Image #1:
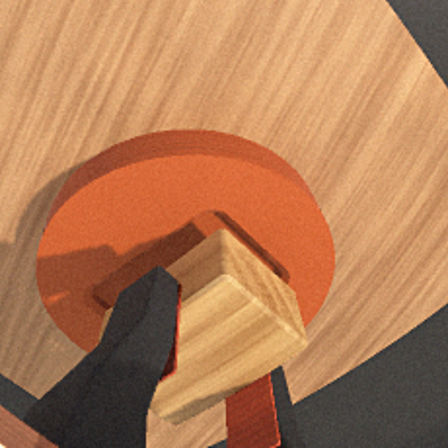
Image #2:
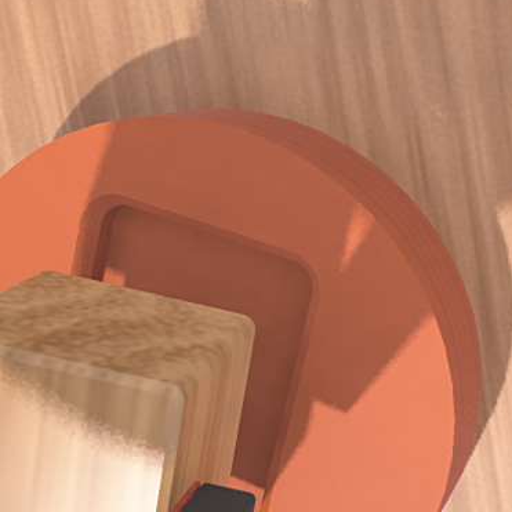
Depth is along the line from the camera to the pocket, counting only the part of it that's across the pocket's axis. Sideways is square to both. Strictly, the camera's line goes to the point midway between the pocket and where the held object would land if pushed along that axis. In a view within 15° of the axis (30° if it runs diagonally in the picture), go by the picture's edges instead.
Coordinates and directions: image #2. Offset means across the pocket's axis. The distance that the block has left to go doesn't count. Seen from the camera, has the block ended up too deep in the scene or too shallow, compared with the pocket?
Too deep

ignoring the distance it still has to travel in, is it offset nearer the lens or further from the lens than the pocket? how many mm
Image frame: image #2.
further from the lens, 2.9 mm

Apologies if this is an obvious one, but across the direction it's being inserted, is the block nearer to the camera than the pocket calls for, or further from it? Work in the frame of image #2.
further

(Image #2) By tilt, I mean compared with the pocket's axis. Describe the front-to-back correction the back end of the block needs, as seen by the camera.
Leaning away from the camera

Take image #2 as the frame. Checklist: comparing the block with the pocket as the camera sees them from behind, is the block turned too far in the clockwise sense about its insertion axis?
No

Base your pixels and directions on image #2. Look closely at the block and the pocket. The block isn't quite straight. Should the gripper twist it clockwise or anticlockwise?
clockwise

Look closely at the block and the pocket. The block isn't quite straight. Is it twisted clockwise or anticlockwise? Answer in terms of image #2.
anticlockwise

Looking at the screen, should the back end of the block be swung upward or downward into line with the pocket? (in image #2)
upward

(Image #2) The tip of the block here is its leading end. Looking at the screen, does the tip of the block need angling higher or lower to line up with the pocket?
Lower

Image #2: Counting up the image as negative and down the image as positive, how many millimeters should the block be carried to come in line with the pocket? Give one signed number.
-2.7 mm

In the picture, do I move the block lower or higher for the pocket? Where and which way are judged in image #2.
Move it higher in the picture.
